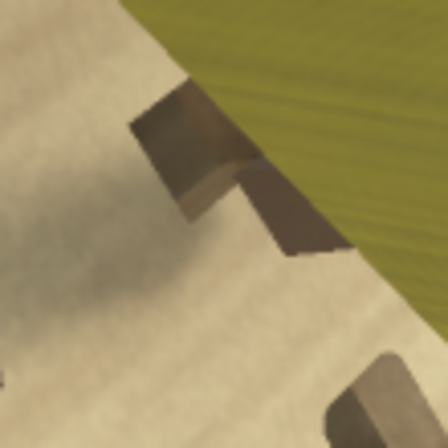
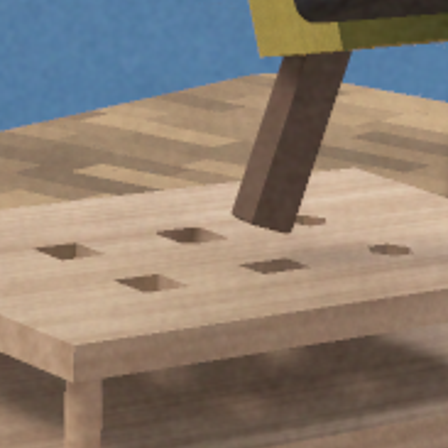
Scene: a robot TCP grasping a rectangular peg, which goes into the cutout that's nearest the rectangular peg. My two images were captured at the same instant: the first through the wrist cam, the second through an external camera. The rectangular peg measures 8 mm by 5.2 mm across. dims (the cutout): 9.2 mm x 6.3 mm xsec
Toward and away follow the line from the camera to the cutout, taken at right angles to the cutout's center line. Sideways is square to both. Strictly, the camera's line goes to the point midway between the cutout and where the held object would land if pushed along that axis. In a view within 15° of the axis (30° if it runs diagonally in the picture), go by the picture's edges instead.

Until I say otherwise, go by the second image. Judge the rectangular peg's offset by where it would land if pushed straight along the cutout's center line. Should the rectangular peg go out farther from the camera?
No
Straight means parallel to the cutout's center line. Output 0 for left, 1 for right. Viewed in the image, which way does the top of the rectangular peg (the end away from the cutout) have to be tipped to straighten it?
0
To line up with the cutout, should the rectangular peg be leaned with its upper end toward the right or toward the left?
Its upper end should be leaned toward the left.
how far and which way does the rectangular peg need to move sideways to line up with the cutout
2 mm right
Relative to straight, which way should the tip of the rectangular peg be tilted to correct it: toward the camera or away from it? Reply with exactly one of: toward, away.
away
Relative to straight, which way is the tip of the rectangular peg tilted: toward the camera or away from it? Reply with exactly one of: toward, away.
toward
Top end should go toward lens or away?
toward
